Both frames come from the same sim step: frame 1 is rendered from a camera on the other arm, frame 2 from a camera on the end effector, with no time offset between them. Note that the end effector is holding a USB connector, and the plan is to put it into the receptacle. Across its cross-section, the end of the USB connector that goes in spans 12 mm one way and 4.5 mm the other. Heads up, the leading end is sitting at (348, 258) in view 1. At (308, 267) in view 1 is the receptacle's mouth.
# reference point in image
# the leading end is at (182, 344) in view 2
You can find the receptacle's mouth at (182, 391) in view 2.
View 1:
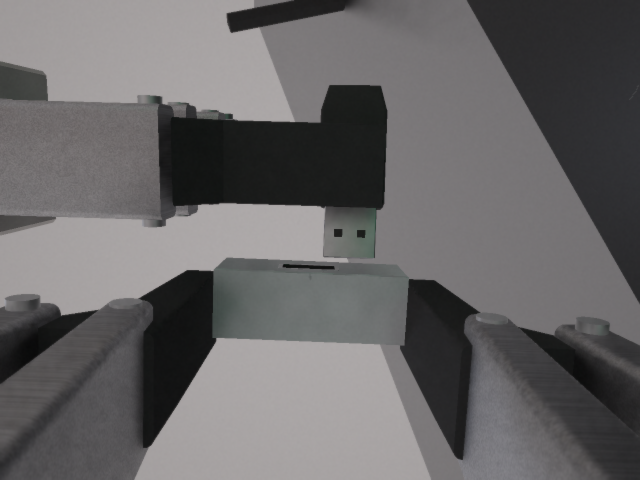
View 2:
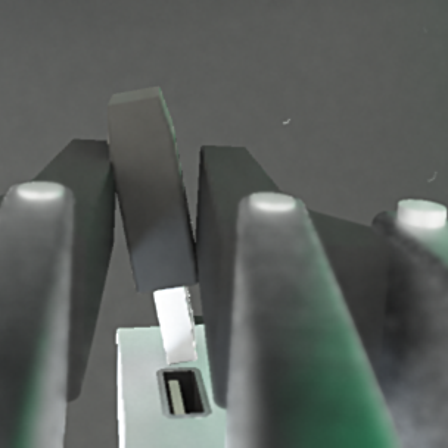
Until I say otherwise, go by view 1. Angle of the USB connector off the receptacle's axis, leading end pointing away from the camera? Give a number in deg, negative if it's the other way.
-10
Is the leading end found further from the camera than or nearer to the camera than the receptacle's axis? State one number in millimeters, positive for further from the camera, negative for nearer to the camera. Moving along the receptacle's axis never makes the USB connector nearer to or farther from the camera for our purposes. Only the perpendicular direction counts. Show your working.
View 1: leading end at (348, 258), receptacle at (308, 267)
View 2: leading end at (182, 344), receptacle at (182, 391)
Let g be the gap along the axis, d the offset away from view 1's camera, and s the offset to the right in view 1
s ≈ 9.4 mm
In view 1 it looks 2.4 mm out along the axis: 0.98 g + 0.18 d - 0.01 s = 2.4
In view 2 it looks 0.0 mm across the axis (right is positive): -1.0 d - 0.07 s = 0.0
Solving: g = 2.7 mm, d = -0.7 mm
=> -0.7
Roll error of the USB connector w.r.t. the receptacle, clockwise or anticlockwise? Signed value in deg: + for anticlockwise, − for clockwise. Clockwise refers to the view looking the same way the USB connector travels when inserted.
-5
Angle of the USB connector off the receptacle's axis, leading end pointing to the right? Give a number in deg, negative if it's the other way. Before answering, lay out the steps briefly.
Leading end at (348, 258)
30 mm back along its center line: (353, 131)
If it were straight, that would be at (355, 127)
The difference has a component of 1.1 px to the left
At about 4.32 px/mm, that's 1.1 / 4.32 = 0.3 mm
Its tail end leans asin(0.3 / 30) = 1° that way, so its leading end points to the right
=> 1
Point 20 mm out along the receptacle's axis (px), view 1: (312, 182)
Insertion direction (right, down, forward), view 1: [-0.04, 0.99, 0.13]
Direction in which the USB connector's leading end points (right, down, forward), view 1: [-0.04, 1.00, -0.04]
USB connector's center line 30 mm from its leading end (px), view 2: (146, 159)
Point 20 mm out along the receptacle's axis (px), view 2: (181, 256)
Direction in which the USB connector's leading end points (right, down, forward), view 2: [0.18, 0.98, 0.13]
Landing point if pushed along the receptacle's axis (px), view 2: (182, 360)
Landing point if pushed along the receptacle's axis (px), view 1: (348, 269)
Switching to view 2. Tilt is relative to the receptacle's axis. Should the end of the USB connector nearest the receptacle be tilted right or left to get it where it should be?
left
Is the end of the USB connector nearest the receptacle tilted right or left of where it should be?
right
